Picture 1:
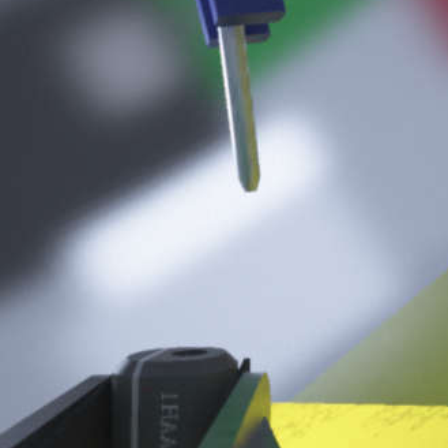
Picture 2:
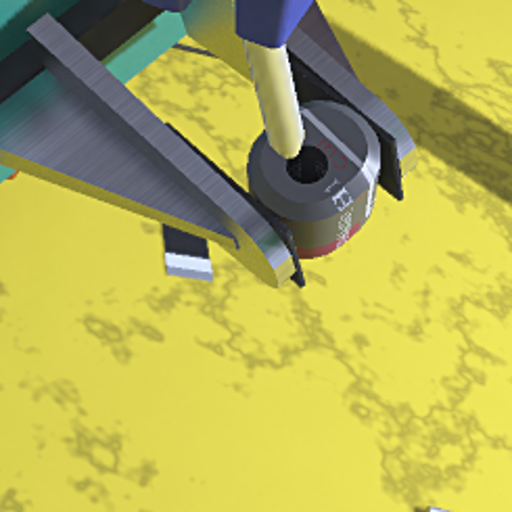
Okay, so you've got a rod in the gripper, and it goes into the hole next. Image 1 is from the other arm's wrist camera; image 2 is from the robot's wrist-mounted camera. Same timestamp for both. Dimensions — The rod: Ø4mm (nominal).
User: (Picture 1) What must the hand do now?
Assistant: Swing the rod's rear end 7° to the right and 15° away from the viewer, pivoting on its tip. Move the rod 9.5 mm to the left and 3.5 mm toward the viewer. Then guide it straight in.
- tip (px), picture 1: (250, 191)
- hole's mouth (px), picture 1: (189, 352)
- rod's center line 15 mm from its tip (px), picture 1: (240, 100)
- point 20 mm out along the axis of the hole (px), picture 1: (190, 223)
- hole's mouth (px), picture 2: (306, 164)
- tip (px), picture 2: (289, 150)
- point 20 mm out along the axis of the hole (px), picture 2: (308, 94)
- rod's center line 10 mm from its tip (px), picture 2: (274, 89)
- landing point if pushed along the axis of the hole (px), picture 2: (289, 234)
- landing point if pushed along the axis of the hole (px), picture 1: (251, 345)
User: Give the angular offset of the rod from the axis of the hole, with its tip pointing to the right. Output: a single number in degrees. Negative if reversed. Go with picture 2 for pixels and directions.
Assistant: 9
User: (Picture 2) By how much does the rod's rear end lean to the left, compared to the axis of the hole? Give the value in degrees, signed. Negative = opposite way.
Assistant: 9
